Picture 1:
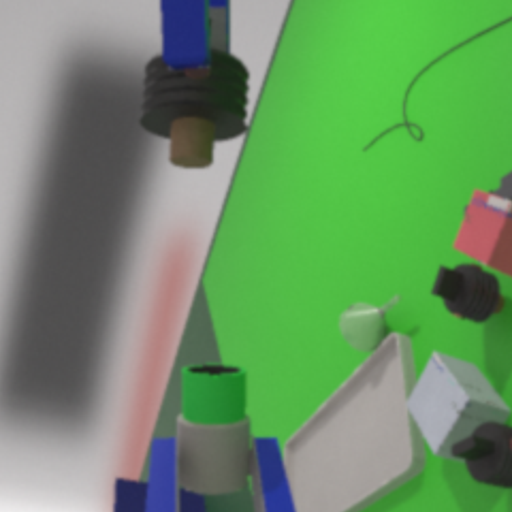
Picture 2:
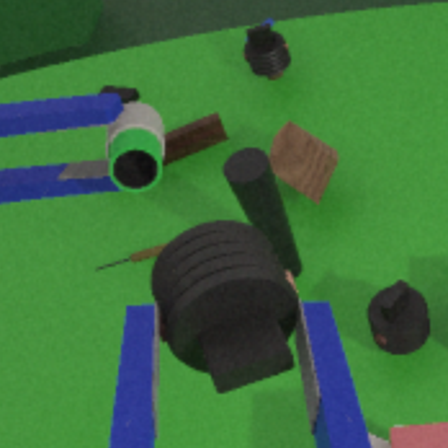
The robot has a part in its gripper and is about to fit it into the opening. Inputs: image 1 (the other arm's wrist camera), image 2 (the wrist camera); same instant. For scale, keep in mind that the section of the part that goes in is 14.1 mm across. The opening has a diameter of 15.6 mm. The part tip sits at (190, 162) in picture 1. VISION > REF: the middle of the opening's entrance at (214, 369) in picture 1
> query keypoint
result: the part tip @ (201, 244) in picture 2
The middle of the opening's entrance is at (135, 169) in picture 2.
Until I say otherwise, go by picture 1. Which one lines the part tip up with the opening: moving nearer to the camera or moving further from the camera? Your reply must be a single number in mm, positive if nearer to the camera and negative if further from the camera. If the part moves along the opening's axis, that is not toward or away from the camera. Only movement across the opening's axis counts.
20.3
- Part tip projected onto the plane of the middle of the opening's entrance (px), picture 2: (186, 140)
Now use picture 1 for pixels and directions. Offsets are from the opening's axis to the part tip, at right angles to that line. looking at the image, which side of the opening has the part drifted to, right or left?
left
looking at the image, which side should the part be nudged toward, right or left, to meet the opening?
right
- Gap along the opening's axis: 64.7 mm
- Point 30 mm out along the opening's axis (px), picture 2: (136, 214)
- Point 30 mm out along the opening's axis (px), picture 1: (214, 269)
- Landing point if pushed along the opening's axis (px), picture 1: (191, 358)
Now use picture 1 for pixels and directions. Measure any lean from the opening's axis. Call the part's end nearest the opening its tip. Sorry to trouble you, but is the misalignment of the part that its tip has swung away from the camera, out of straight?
No
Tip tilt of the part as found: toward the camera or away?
As found, the tip is tilted 9° toward the camera.
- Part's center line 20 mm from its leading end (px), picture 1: (194, 107)
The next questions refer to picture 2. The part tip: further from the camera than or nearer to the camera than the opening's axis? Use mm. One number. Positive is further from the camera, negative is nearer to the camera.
-10.2
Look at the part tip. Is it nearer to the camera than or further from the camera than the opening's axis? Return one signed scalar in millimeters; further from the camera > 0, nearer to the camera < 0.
-10.2
